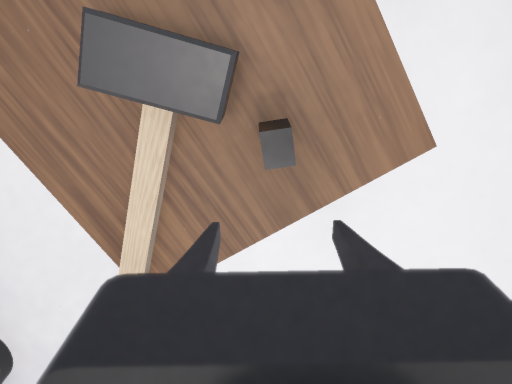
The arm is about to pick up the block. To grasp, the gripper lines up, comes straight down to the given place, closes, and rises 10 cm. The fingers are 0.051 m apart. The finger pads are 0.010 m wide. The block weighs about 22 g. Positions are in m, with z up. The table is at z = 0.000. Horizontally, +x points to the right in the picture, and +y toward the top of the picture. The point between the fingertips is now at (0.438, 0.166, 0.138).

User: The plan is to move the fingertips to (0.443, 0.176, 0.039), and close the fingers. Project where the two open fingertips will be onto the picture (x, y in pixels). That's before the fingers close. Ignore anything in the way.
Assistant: (240, 150) and (311, 149)

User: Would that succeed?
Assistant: No
